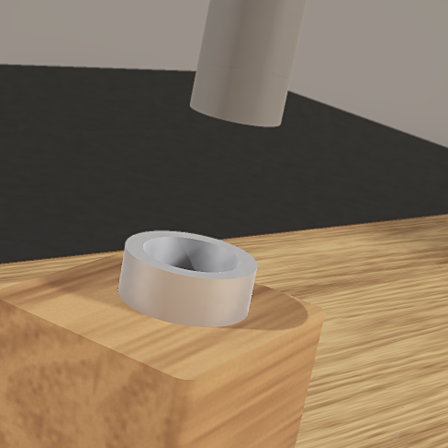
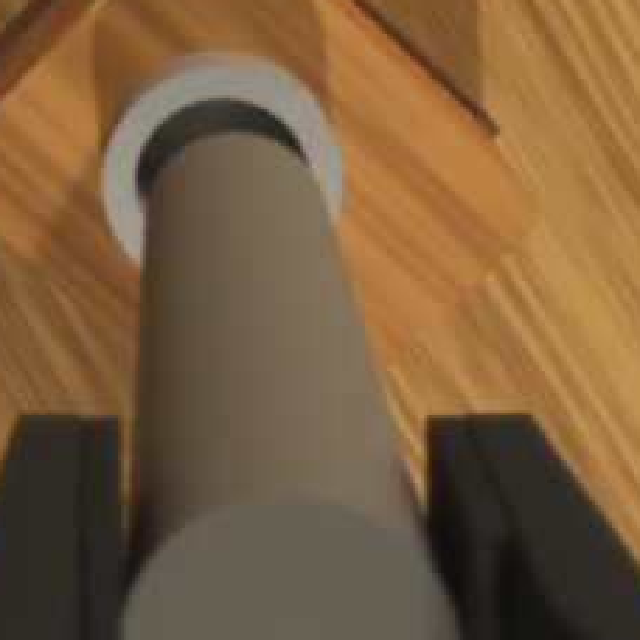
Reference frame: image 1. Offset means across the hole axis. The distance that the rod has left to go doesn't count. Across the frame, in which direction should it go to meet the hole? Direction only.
left
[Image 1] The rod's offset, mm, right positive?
3.6 mm
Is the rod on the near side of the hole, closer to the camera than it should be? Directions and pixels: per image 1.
No
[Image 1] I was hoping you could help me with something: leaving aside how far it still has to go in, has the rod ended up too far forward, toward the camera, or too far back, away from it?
back
